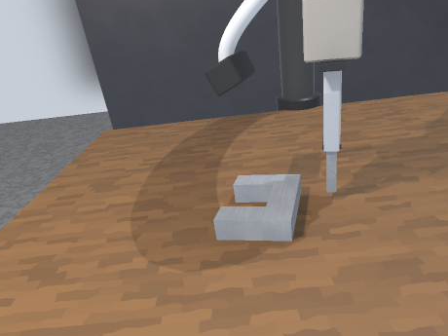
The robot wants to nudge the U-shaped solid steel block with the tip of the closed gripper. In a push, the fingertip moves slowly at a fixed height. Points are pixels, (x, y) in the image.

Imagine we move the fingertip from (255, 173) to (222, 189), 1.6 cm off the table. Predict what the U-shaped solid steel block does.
It slides, and turns counterclockwise by about 30° (seen from above).
